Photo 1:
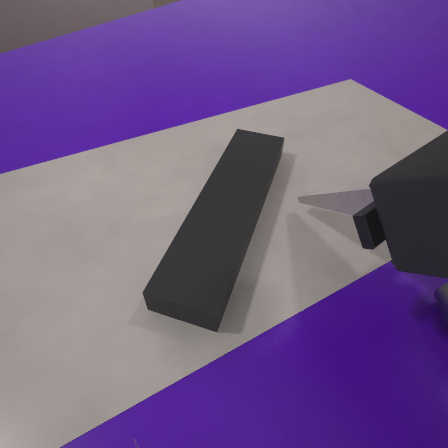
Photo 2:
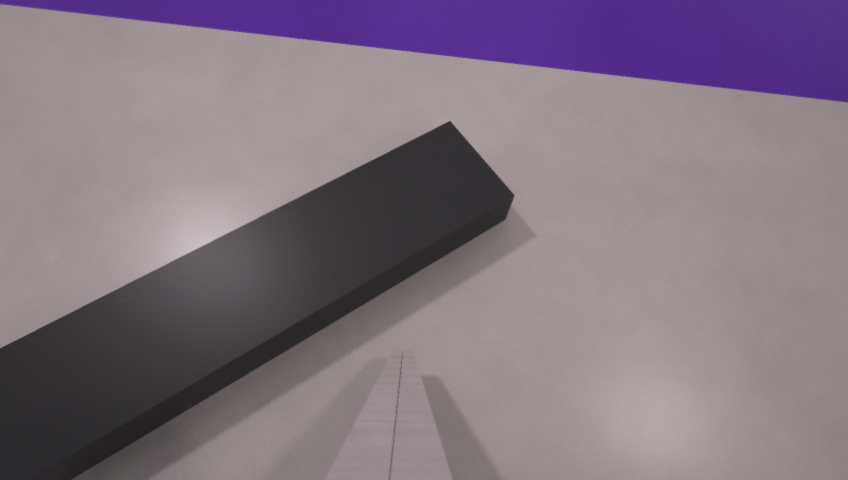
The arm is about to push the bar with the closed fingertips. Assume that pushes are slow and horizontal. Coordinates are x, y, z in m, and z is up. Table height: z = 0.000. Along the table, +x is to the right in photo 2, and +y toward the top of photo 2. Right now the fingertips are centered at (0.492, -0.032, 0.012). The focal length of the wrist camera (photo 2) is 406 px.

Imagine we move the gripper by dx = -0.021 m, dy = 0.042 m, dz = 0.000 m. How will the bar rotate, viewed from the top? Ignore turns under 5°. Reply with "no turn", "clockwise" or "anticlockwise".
anticlockwise
